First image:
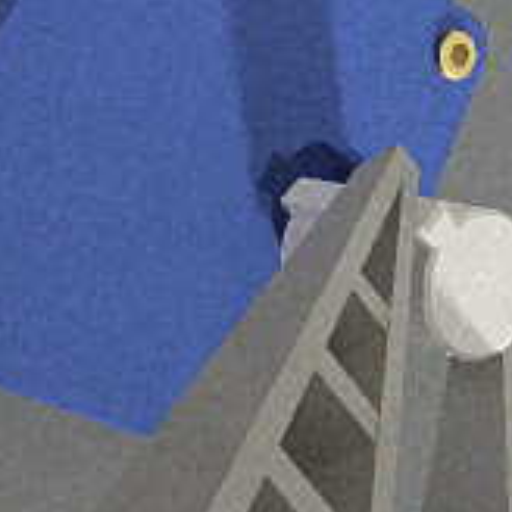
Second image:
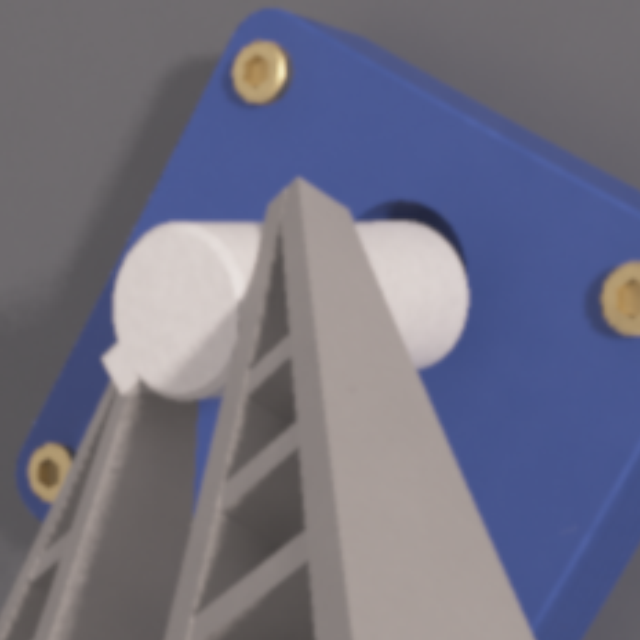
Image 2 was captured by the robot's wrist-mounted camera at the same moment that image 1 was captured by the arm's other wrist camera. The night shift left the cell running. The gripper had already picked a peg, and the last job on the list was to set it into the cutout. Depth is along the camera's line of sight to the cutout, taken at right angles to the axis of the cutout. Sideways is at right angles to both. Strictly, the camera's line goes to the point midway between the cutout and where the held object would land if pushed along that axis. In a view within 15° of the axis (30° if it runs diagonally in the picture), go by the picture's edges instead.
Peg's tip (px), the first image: [331, 244]
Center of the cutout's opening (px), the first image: [323, 200]
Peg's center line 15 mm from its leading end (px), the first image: [413, 265]
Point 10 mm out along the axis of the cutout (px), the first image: [380, 215]
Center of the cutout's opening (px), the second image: [397, 275]
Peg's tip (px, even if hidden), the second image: [406, 296]
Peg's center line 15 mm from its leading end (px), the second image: [281, 305]
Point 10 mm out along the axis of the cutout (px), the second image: [328, 269]
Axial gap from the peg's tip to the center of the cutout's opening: 4 mm
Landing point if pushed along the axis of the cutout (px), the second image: [434, 297]
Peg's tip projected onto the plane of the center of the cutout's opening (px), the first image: [308, 237]
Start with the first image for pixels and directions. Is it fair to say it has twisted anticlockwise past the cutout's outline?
No
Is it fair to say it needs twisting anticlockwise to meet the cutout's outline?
Yes
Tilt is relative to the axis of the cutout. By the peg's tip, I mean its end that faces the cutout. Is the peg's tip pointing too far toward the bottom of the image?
Yes
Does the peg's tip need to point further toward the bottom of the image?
No
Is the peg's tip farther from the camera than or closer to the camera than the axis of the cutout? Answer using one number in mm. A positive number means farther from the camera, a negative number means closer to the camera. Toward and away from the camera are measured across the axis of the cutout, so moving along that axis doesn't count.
0
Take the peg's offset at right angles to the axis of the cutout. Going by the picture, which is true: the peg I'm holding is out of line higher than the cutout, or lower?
lower
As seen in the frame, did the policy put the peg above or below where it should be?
Below
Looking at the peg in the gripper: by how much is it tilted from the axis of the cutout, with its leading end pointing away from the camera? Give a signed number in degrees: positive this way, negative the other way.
5.9
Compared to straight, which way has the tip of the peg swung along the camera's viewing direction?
Away from the camera
